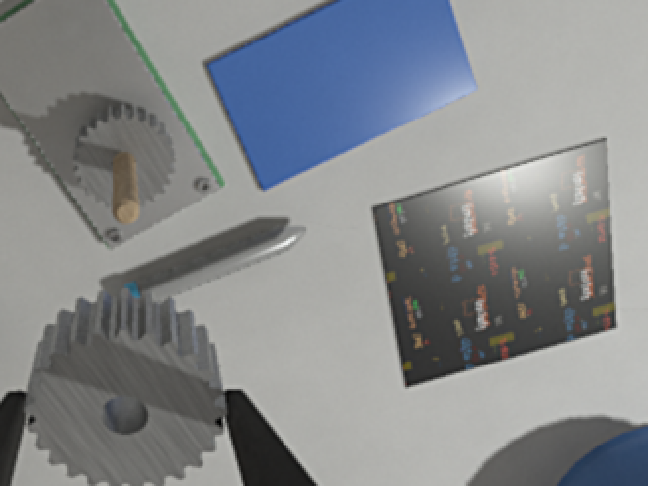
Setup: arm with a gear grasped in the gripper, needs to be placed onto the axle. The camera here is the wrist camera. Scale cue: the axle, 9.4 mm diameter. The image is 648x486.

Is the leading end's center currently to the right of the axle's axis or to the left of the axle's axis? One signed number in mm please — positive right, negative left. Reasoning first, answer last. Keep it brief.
Leading end at (126, 368), axle at (125, 213)
Gap along the axis ≈ 84.6 mm
Pushed straight on, it lands at (122, 214)
Its miss has a component of 3.2 px left
Scale that way ≈ 2.97 px/mm
Offset = 3.2 / 2.97 = 1.1 mm
Final answer: -1.1
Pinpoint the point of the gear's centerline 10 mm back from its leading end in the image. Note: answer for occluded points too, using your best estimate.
(125, 398)
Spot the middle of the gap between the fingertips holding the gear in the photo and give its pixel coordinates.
(125, 402)
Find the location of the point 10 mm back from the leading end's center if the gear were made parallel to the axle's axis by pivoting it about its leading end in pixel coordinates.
(127, 397)
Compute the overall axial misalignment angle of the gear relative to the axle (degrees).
3
